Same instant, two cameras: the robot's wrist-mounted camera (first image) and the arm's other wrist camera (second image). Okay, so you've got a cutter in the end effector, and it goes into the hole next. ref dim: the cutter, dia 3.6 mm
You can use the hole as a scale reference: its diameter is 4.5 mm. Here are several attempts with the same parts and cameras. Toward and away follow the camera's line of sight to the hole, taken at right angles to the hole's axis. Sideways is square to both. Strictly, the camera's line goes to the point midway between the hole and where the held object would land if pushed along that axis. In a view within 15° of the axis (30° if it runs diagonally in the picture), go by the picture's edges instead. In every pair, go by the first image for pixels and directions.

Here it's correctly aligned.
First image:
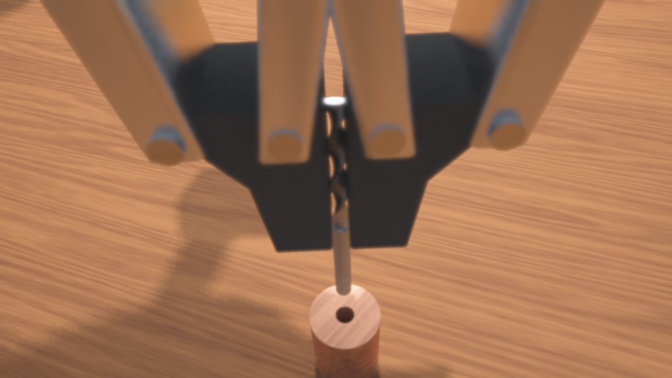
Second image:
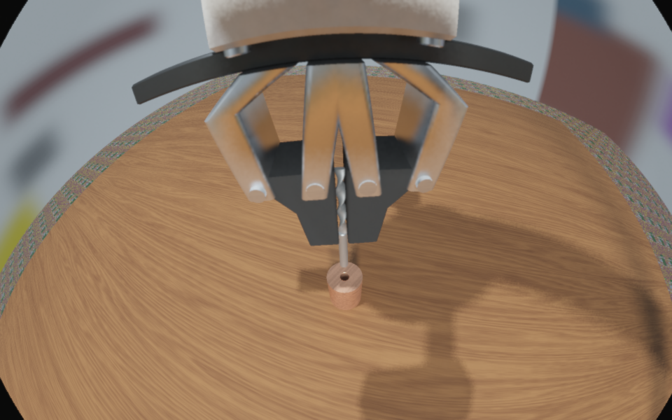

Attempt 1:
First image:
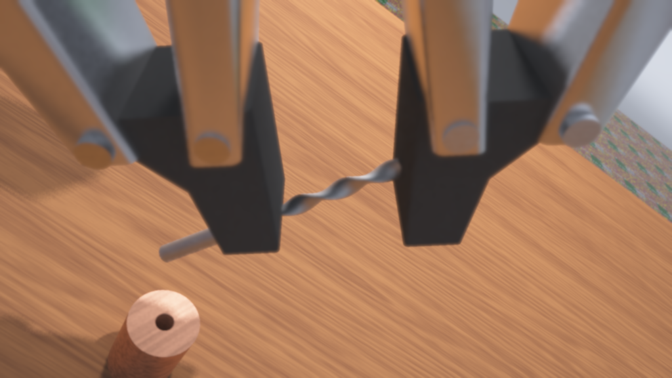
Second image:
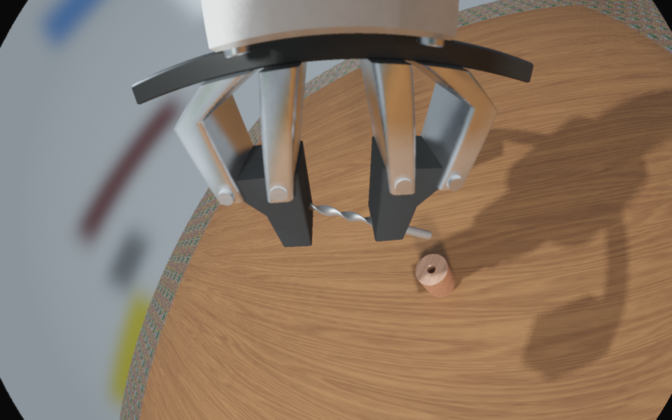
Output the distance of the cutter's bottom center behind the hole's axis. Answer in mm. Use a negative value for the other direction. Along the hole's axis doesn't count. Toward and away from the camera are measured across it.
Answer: -2

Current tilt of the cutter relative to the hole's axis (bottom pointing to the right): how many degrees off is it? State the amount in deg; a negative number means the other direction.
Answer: -33

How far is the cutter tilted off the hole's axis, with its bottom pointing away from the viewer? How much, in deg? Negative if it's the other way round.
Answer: -8

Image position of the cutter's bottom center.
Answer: (163, 254)

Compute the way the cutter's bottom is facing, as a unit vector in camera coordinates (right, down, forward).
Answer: [-0.90, 0.33, 0.29]

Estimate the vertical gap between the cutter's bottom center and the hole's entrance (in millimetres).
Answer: 29 mm

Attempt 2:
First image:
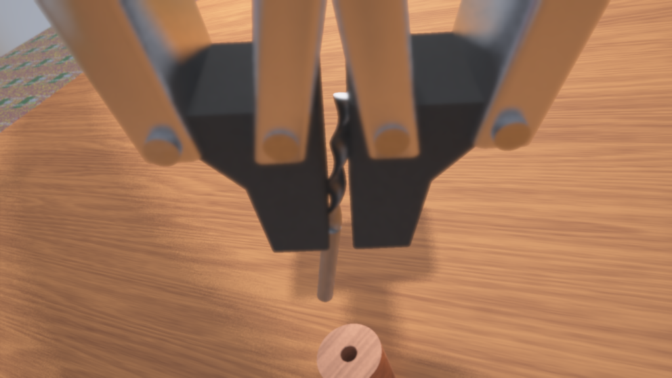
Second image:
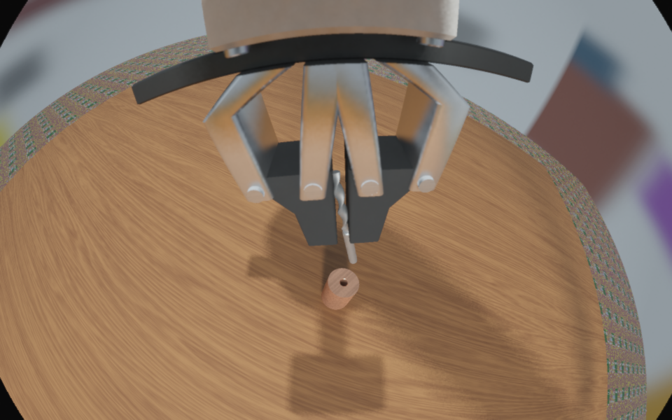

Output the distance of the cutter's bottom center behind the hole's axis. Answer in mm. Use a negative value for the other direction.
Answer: -1

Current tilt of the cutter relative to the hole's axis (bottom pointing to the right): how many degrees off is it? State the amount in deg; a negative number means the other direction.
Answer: -19

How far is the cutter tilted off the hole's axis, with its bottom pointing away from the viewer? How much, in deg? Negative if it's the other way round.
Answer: 10

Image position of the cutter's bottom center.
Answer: (324, 296)

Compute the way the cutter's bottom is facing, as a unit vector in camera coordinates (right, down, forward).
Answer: [-0.08, 0.74, 0.66]

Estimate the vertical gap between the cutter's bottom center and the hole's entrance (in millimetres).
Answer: 25 mm

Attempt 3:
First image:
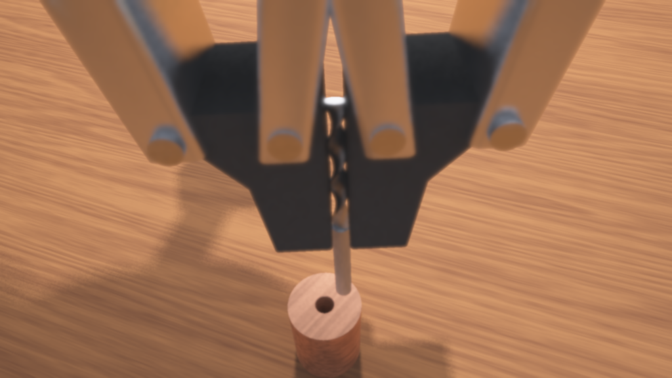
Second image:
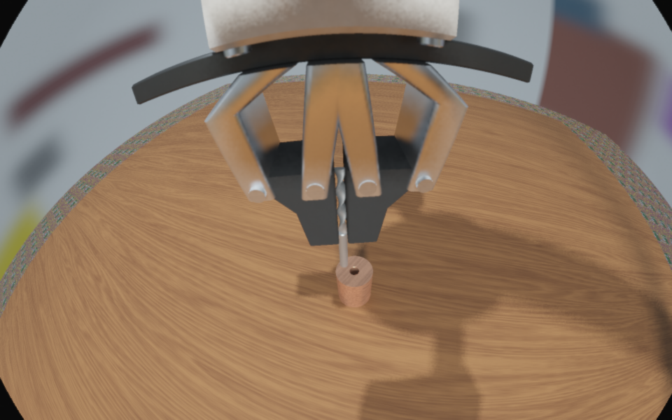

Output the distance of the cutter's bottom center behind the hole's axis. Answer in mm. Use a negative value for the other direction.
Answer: 0

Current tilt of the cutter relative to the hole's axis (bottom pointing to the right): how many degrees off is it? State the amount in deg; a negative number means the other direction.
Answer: 1

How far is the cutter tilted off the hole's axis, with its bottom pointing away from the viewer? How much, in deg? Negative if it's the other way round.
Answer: -2

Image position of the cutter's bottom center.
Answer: (343, 289)

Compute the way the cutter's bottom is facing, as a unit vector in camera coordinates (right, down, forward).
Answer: [0.04, 0.70, 0.71]

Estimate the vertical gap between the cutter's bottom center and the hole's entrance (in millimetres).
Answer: 6 mm

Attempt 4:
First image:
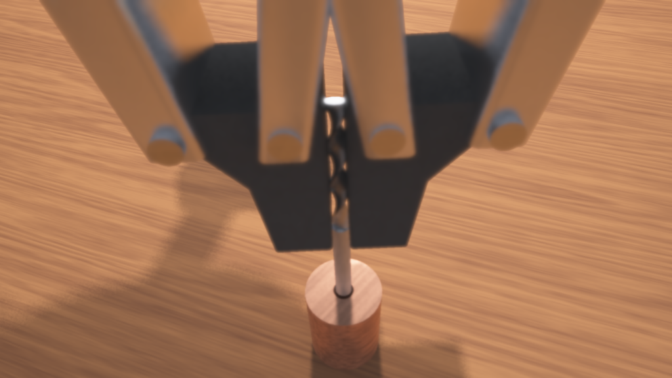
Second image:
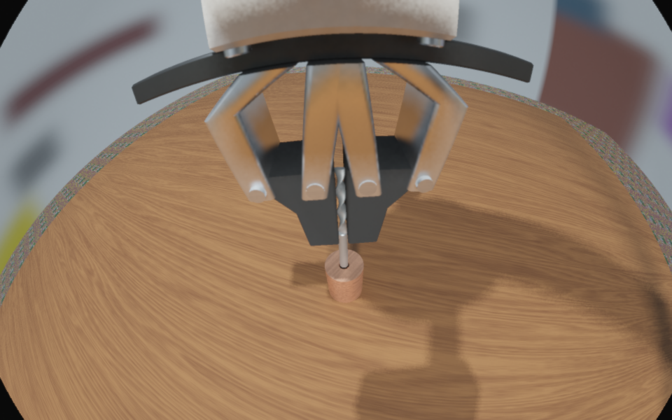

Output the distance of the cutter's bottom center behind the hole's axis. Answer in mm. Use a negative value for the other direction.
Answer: 0

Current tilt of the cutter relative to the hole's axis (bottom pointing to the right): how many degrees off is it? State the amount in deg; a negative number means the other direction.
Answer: 0

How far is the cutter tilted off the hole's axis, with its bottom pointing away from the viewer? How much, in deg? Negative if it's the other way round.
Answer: 0

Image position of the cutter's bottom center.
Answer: (343, 289)

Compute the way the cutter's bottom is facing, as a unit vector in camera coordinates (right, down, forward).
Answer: [0.04, 0.70, 0.71]

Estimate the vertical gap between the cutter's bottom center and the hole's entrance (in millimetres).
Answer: 0 mm

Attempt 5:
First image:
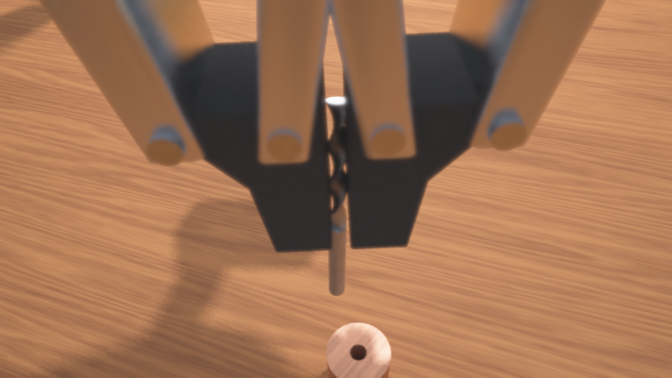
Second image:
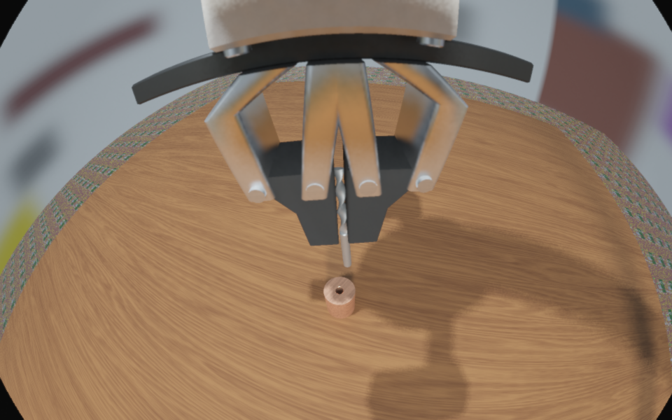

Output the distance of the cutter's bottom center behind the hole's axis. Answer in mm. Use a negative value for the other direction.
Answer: 1

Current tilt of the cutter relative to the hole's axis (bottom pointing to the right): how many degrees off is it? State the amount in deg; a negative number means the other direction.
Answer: -2

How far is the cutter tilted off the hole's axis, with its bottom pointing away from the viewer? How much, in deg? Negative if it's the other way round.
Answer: 0

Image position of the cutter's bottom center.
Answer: (336, 290)

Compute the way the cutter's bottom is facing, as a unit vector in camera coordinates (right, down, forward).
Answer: [0.00, 0.71, 0.71]

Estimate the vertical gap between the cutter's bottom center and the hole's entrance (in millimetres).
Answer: 29 mm
